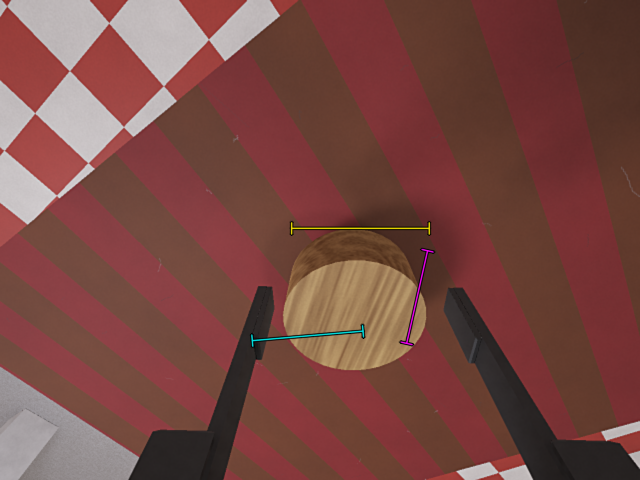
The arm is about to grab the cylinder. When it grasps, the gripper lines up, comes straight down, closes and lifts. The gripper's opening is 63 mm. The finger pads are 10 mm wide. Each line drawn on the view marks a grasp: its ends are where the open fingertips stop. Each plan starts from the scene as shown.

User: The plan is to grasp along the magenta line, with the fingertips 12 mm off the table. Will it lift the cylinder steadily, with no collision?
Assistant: No.

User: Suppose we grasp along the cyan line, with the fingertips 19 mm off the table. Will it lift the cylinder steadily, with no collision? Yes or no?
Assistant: No
